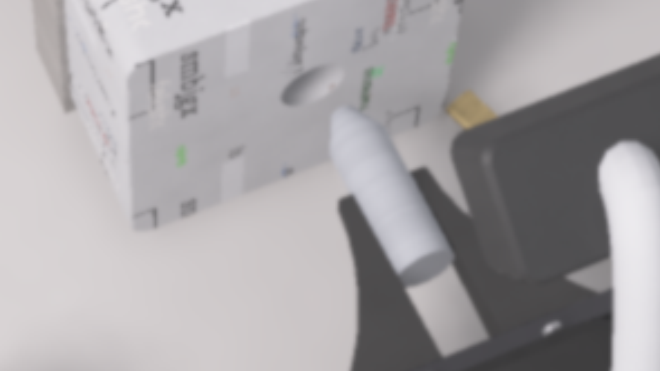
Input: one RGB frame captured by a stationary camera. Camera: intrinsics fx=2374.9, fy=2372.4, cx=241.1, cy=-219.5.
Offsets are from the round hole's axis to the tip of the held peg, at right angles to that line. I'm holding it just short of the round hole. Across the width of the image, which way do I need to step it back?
To the left.
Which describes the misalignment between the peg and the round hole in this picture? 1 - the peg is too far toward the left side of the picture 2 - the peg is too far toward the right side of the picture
2
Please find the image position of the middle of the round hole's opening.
(312, 85)
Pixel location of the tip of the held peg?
(342, 113)
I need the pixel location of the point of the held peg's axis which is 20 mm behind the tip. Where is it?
(375, 174)
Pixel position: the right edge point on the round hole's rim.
(343, 69)
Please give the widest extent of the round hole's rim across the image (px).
69 px
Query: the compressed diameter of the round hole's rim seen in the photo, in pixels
30 px
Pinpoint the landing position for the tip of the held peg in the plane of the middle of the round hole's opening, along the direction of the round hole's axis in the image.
(327, 84)
